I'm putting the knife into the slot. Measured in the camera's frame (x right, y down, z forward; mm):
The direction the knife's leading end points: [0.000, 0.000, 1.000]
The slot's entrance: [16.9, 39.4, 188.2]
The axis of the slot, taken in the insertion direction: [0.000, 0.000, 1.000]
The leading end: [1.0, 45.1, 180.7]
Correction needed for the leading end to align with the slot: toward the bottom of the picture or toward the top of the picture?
up
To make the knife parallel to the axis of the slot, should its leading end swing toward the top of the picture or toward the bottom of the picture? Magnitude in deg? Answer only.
0°
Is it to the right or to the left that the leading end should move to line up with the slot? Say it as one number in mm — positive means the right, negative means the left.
16
